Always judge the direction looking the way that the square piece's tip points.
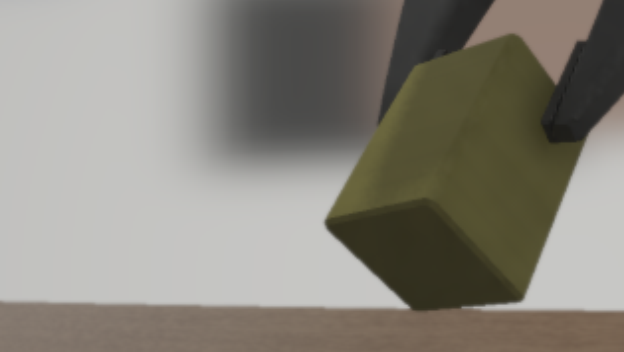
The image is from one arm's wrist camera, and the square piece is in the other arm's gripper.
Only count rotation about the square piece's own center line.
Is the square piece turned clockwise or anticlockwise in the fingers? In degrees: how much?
15° clockwise
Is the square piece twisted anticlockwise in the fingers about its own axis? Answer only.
No
